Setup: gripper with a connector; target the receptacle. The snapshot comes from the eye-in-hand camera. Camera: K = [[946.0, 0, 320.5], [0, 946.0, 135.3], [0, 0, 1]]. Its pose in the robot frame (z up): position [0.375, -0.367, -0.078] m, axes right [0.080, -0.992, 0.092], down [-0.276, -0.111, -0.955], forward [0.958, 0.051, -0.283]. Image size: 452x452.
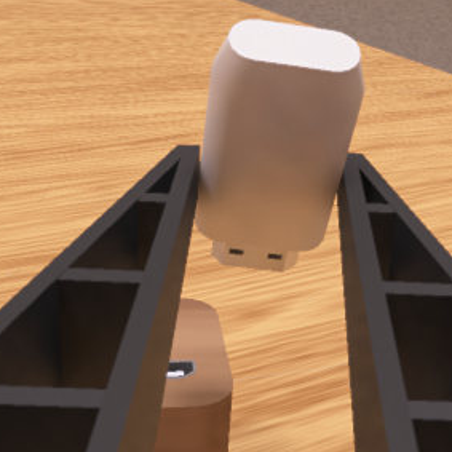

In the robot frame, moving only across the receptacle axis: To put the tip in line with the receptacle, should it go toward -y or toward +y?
+y
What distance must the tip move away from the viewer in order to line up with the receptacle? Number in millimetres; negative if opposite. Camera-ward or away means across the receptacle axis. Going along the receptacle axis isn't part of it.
7
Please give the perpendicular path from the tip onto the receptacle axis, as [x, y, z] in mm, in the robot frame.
[4.0, 16.9, 0.0]
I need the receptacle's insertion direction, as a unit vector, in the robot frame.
[0.00, 0.00, -1.00]
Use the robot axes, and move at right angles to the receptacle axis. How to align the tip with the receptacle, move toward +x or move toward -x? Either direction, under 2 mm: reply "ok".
+x
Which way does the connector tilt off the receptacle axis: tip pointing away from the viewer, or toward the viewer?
Away
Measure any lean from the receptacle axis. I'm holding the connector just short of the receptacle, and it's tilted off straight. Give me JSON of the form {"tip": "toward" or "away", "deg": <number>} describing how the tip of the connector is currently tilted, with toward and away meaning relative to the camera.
{"tip": "away", "deg": 30}
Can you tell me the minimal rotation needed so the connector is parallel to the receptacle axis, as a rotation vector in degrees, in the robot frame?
[-7, 29, 0]
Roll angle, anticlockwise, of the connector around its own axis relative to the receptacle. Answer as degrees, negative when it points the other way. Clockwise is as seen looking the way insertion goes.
-10
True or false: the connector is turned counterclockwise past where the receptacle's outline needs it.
False
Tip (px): (253, 258)
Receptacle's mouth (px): (151, 370)
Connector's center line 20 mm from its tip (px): (268, 180)
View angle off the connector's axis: 36°
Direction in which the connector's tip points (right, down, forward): [-0.16, 0.68, 0.72]
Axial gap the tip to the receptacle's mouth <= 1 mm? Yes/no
No
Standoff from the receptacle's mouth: 25 mm
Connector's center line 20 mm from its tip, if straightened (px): (262, 142)
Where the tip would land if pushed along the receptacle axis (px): (243, 394)
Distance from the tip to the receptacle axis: 17 mm
